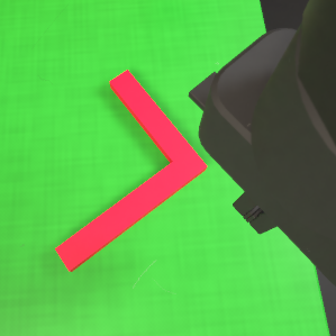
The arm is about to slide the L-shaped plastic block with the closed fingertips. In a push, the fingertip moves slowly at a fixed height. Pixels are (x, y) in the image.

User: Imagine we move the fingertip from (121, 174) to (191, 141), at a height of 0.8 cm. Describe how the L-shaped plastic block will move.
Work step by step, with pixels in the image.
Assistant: In the image, it goes mostly right.
The center of mass is at (140, 168).
The push's line passes through the center of mass.
Pushing right, through the center of mass, slides it with almost no turn.
Answer: It slides along with almost no turn.
